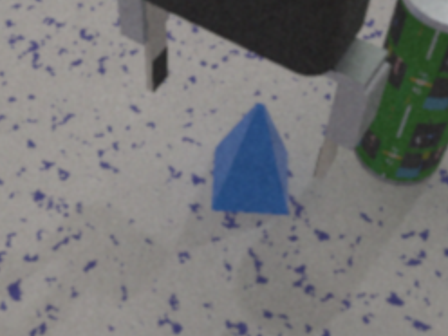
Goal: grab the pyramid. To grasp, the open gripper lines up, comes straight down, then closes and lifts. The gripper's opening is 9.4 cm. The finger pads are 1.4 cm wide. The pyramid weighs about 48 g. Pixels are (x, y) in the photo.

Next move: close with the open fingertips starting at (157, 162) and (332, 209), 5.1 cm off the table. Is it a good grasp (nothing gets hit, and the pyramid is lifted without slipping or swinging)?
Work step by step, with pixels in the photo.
Way in: clear.
Between the pads: nothing. They close 2.2 cm to the side of it.
Answer: No
